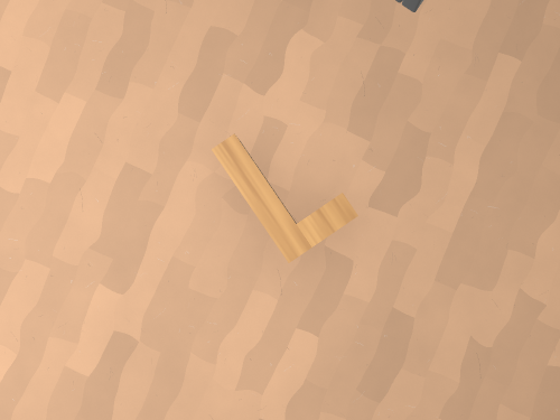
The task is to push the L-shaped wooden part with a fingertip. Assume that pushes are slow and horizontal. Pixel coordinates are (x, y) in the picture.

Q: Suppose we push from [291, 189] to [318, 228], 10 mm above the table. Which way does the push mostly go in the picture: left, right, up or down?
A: down

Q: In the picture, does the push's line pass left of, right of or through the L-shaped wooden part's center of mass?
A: Right of it

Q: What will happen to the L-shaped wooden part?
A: It slides, and turns clockwise by about 10° (seen from above).
